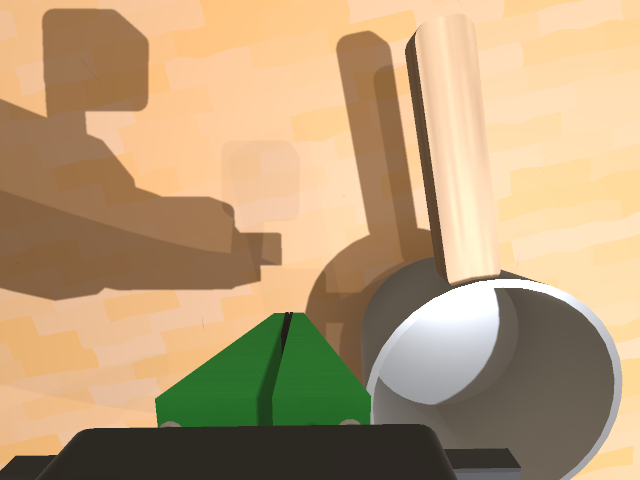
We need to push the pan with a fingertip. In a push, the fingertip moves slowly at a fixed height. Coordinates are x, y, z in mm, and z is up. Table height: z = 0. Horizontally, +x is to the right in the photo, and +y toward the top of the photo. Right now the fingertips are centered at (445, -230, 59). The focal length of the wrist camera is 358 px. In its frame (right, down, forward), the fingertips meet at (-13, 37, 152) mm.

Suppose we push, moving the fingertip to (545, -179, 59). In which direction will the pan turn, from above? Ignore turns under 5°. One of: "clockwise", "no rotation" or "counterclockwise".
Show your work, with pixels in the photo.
The push goes from (289, 326) to (534, 205).
In the photo, it goes mostly right.
The center of mass is at (456, 345). Projected to the push's height, it's at (484, 380).
The push's line passes above the center of mass.
Pushing right, above the center of mass, turns it clockwise.
Answer: clockwise

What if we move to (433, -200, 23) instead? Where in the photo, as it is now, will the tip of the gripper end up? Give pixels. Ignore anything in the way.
(268, 240)

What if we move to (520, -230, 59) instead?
(464, 324)
